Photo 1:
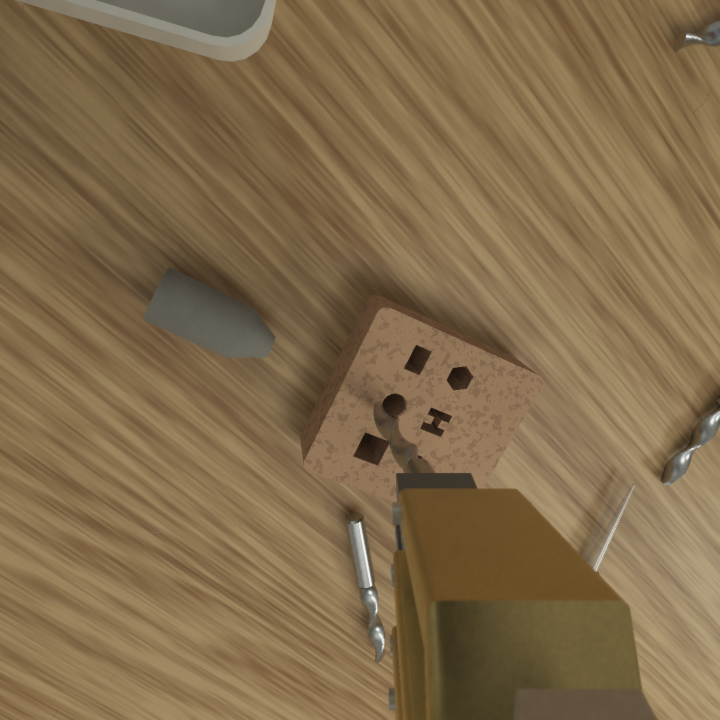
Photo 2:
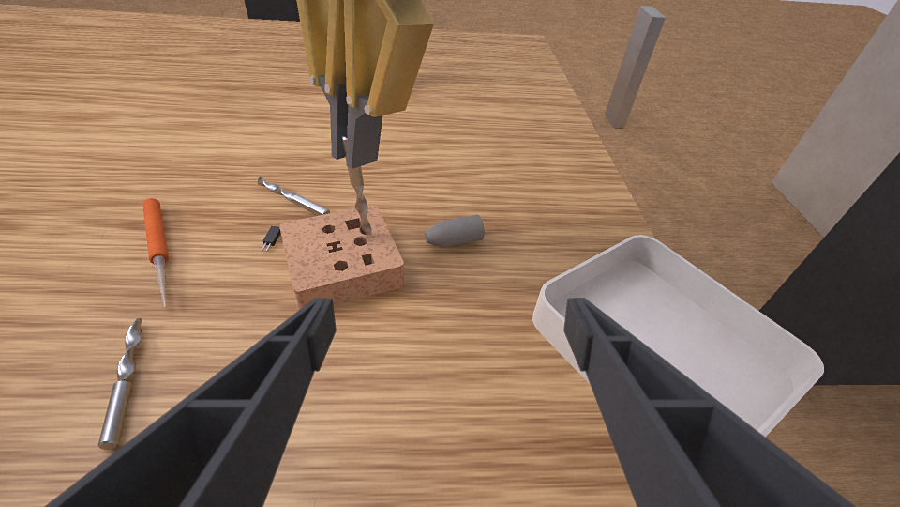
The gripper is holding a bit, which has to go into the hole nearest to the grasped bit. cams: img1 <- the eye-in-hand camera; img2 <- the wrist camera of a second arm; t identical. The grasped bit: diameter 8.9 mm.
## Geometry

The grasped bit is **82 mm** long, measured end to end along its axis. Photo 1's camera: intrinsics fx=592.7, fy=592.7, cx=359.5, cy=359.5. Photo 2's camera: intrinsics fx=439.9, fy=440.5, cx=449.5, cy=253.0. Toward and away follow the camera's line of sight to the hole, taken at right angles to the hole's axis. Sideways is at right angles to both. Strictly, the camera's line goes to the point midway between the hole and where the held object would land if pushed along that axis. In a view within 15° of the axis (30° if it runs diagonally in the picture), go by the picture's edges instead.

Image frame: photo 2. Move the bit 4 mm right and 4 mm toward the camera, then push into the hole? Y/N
No. That move goes the wrong way. Tilt the bit's tail end 4° right, pivoting on its leading end. Shift the bit 4 mm left and 4 mm toward the camera. Then slide it straight in.
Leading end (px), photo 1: x=380, y=411
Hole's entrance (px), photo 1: x=394, y=405
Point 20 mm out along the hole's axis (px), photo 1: x=406, y=426
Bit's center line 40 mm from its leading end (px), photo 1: x=411, y=461
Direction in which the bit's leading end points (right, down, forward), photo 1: [-0.22, -0.32, 0.92]
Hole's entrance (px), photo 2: x=360, y=240
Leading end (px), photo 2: x=366, y=232
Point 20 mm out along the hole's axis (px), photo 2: x=358, y=220
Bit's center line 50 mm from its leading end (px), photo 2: x=356, y=178
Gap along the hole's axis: 4 mm
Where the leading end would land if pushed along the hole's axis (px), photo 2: x=366, y=236
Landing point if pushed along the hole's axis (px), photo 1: x=379, y=408
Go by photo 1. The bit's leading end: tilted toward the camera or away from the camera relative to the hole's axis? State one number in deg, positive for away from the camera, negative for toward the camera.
-3
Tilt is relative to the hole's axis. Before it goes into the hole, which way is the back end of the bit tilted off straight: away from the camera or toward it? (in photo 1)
The back end is tilted 3° away from the camera.
